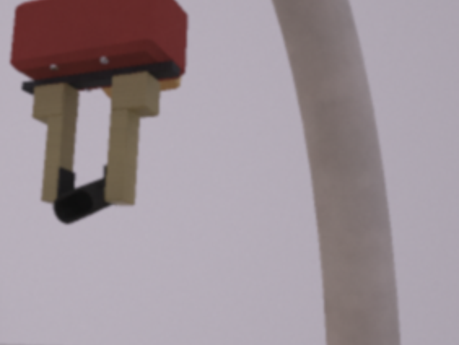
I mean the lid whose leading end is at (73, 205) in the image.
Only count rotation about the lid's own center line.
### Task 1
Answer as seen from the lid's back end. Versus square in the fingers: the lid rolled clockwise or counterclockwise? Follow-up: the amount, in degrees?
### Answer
clockwise, 21.0°

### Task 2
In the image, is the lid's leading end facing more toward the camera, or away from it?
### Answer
toward

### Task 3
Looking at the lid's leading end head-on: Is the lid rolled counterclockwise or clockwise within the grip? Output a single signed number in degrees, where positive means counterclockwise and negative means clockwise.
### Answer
21.0

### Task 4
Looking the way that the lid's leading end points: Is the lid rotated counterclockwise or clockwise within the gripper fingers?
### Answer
clockwise
